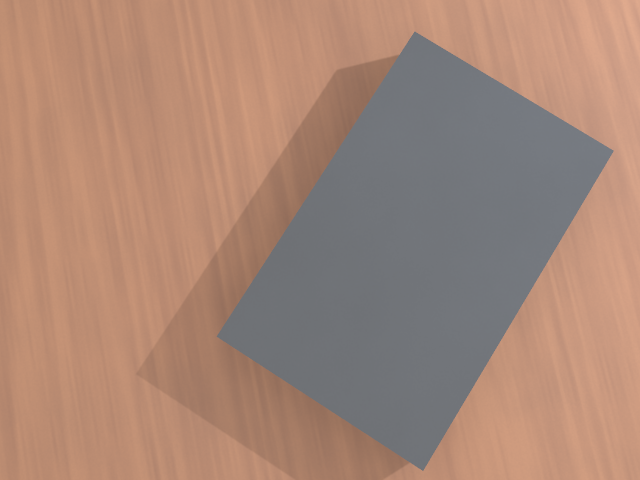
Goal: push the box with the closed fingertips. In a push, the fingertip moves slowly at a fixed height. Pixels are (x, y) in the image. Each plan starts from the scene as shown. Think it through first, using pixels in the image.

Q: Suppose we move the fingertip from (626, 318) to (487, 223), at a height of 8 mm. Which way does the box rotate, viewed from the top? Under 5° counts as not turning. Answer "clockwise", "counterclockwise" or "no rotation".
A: Center of mass: (414, 245)
Looking along the push, its line passes 24 mm right of the center of mass.
Pushing on the right turns it counterclockwise.
Answer: counterclockwise

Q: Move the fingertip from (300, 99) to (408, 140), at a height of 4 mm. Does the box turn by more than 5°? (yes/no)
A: Center of mass: (414, 245)
Looking along the push, its line passes 40 mm left of the center of mass.
Pushing on the left turns it clockwise.
Answer: yes

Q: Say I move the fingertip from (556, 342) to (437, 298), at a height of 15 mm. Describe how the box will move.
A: Center of mass: (414, 245)
Looking along the push, its line passes 17 mm left of the center of mass.
Pushing on the left turns it clockwise.
Answer: It slides, and turns clockwise by about 20° (seen from above).

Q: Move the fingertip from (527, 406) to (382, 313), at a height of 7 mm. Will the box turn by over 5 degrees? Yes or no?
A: Center of mass: (414, 245)
Looking along the push, its line passes 29 mm left of the center of mass.
Pushing on the left turns it clockwise.
Answer: Yes

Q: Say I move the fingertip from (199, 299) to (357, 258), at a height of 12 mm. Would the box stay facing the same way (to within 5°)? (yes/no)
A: Center of mass: (414, 245)
The line of the push goes through the center of mass.
The fingertip meets that side 47° from head-on, so it slides along it, and the force ends up right of the center of mass.
That turns it counterclockwise.
Answer: no
